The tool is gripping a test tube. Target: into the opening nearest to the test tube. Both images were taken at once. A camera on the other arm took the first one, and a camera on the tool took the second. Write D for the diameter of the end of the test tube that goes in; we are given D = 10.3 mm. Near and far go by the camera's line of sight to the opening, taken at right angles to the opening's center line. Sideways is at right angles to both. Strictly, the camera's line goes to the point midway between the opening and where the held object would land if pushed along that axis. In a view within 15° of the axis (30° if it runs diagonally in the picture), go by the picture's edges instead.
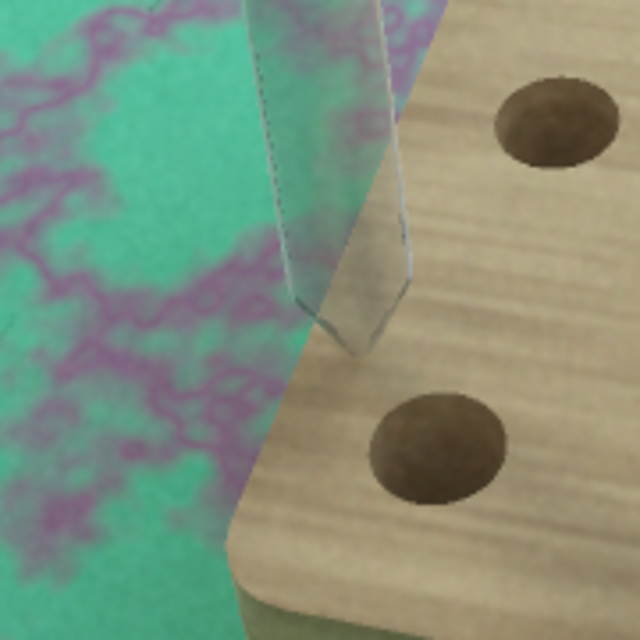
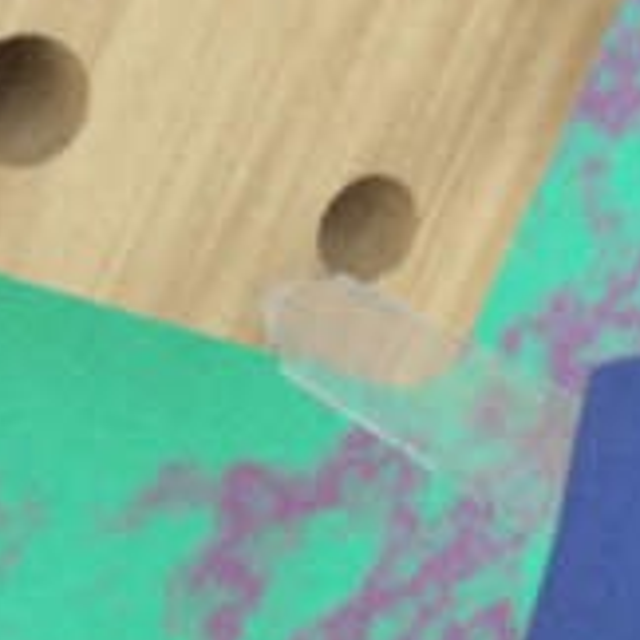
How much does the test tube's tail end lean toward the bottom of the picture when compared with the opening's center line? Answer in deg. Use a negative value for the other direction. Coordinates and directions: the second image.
-2
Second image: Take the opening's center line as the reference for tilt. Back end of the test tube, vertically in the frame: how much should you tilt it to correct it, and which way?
2°, down
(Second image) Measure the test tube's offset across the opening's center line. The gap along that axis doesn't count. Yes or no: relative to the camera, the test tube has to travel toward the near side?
No
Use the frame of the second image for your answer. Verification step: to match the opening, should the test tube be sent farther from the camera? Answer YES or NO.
YES
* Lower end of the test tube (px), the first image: (360, 345)
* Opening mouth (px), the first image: (437, 448)
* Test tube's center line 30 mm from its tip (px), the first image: (324, 94)
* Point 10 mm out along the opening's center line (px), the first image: (423, 366)
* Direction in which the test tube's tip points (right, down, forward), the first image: [0.08, 0.78, 0.62]
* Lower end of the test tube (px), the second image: (270, 298)
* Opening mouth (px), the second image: (368, 229)
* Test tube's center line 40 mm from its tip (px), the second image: (538, 455)
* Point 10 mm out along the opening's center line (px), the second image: (425, 262)
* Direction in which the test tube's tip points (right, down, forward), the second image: [-0.67, -0.25, 0.70]
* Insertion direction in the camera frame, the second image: [-0.65, -0.28, 0.71]
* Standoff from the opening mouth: 1.3 mm
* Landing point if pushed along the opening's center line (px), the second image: (264, 294)
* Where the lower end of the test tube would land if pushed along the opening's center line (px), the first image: (362, 355)
